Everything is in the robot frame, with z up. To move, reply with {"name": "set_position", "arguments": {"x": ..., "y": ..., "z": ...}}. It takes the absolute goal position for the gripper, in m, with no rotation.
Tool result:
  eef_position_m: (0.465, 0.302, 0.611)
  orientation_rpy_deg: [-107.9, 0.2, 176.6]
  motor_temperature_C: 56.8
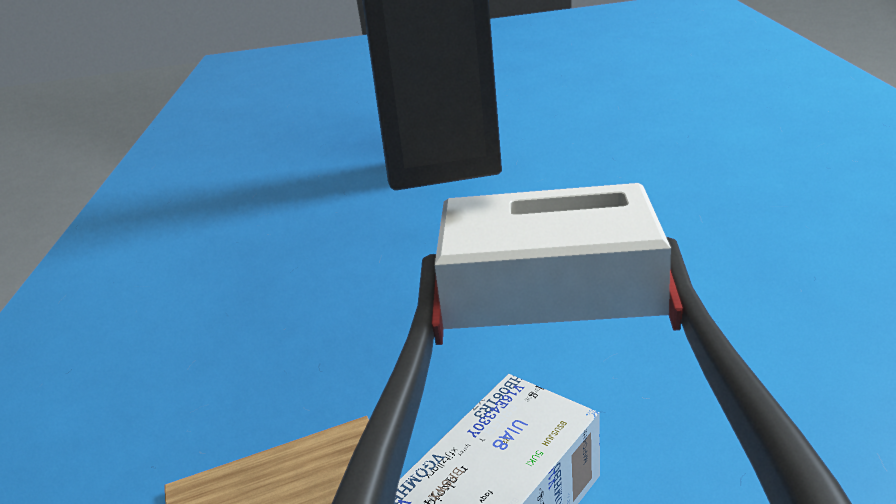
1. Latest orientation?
[-107.9, 0.2, 176.6]
